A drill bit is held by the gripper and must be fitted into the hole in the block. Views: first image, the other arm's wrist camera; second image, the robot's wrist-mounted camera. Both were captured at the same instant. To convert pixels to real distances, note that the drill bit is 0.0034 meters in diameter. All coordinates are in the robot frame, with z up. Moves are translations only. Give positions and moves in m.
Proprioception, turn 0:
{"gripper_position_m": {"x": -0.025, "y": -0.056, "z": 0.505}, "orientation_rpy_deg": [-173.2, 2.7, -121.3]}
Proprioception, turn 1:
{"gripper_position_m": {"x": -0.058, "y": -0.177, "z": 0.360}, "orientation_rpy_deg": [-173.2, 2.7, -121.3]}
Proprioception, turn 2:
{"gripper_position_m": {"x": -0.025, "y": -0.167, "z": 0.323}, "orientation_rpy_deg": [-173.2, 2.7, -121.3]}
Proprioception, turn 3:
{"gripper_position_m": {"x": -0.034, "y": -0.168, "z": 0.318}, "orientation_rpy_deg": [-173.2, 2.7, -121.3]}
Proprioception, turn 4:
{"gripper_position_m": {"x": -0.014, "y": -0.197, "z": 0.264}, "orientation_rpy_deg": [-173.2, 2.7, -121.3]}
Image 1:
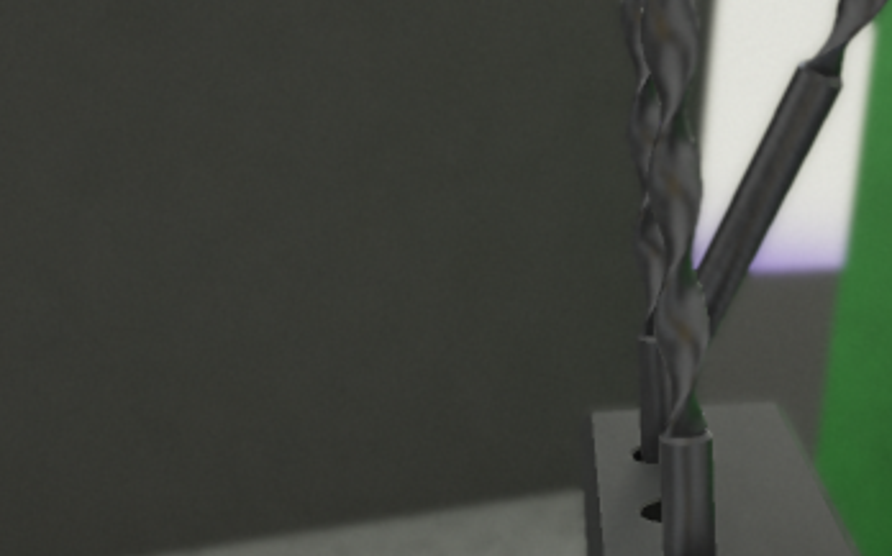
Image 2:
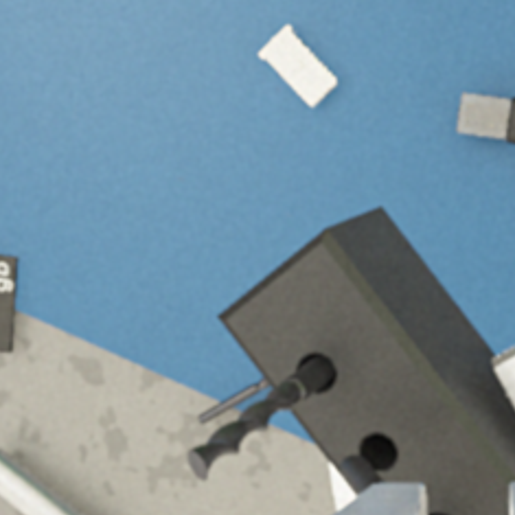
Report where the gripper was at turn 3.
{"x": -0.034, "y": -0.168, "z": 0.318}
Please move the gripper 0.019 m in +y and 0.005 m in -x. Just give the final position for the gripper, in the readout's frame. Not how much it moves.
{"x": -0.019, "y": -0.178, "z": 0.264}
